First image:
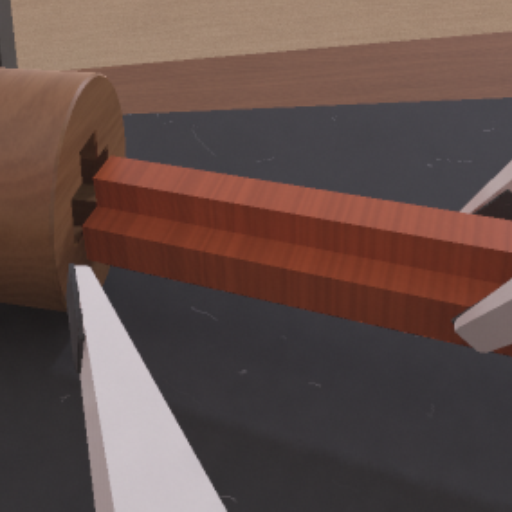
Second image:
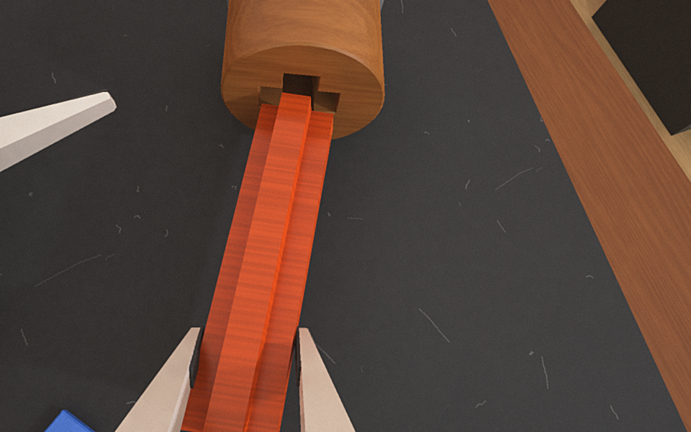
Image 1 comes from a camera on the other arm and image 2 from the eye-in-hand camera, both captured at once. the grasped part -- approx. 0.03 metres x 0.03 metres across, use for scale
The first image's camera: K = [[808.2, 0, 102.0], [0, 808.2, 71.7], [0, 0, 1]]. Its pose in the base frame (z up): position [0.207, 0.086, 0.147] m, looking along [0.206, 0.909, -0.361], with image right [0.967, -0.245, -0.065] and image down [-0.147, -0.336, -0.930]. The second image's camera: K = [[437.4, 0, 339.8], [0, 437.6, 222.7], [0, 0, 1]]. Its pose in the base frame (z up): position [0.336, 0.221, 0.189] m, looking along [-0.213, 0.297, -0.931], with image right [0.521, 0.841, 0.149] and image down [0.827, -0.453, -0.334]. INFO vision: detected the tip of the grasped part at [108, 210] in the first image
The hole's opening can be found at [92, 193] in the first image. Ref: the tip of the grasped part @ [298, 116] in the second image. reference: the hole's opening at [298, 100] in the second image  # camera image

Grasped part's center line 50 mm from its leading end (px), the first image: [282, 244]
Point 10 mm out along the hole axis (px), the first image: [126, 196]
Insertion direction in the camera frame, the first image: [-0.95, -0.05, 0.29]
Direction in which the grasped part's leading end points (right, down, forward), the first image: [-0.90, -0.10, 0.43]
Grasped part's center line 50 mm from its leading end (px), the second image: [275, 225]
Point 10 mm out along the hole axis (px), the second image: [298, 121]
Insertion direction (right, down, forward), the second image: [-0.01, -0.94, 0.34]
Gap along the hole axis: 4 mm
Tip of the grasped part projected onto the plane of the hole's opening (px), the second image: [298, 108]
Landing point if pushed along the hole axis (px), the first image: [93, 209]

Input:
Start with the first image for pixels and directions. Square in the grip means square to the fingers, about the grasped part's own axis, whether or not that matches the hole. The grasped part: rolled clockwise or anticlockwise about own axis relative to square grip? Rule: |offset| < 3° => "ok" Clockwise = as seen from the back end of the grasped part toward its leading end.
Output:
Anticlockwise

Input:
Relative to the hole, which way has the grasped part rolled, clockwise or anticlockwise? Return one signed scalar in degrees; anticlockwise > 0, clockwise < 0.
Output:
6

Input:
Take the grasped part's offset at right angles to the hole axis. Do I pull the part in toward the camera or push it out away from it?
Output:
Pull it in toward the camera, 3 mm.

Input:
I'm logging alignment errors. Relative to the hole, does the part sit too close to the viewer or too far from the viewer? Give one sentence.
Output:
It sits too far from the viewer.

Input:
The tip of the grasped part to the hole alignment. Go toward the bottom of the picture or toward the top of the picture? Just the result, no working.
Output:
Up

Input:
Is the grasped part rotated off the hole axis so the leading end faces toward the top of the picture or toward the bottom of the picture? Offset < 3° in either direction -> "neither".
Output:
Up

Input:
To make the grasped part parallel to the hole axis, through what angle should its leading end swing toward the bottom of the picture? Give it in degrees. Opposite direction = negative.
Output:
5

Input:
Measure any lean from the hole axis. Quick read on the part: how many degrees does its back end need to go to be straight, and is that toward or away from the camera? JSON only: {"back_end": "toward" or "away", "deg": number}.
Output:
{"back_end": "away", "deg": 8}

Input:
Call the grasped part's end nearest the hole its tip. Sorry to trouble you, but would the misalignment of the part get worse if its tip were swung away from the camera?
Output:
Yes
